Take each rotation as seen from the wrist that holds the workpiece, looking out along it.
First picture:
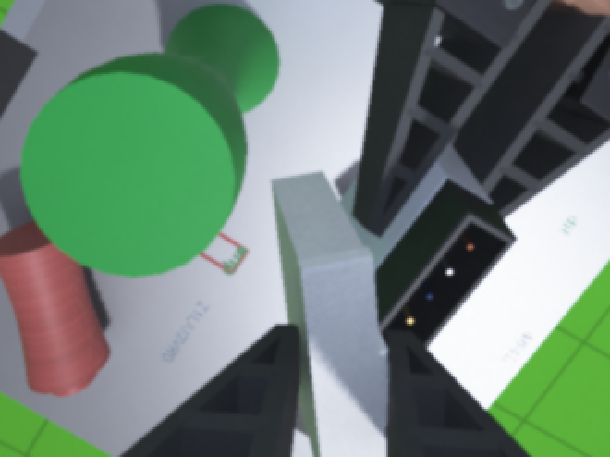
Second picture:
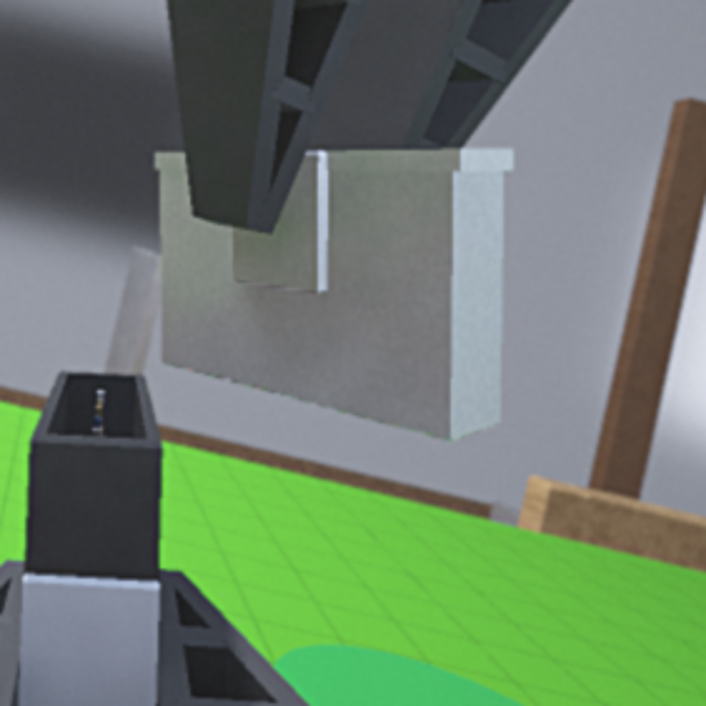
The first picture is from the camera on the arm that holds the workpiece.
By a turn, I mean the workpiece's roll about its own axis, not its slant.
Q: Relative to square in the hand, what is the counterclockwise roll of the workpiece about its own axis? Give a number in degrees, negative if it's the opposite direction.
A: 6
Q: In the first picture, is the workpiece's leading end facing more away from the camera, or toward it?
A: Away
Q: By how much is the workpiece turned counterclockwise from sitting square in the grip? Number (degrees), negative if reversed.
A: 6
